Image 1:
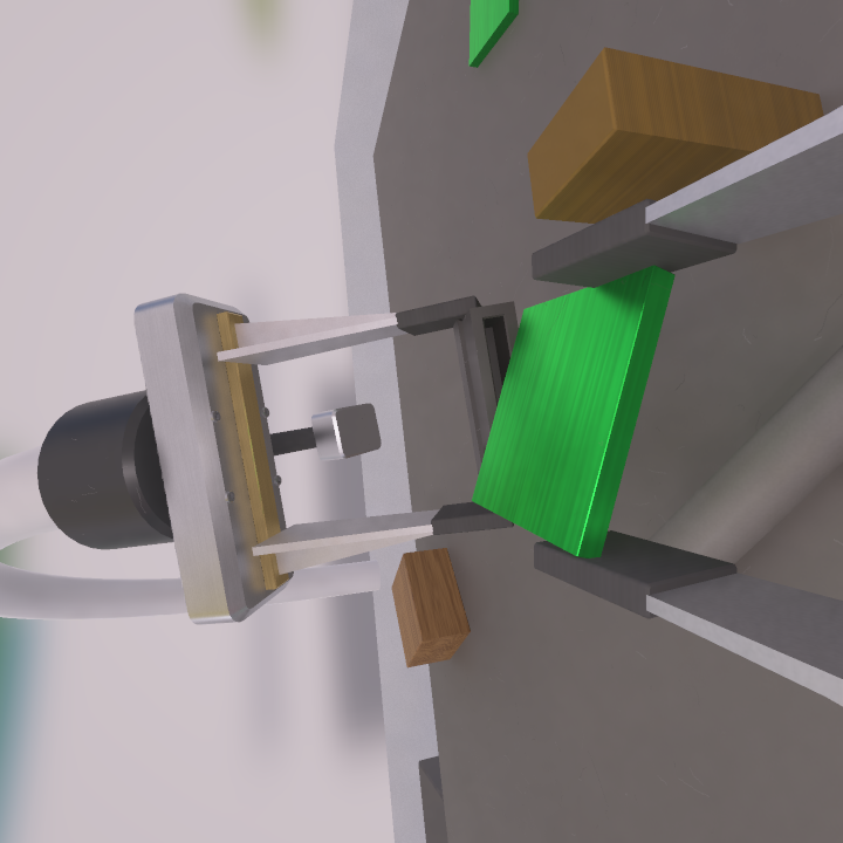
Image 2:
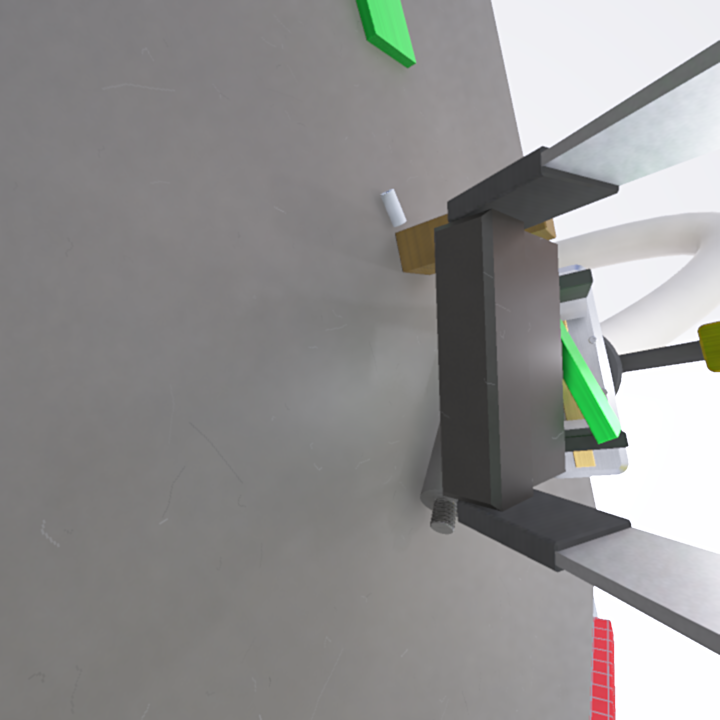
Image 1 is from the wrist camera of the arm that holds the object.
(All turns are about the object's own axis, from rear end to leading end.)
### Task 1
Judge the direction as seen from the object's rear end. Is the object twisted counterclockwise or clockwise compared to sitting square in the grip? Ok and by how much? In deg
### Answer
clockwise, 16°
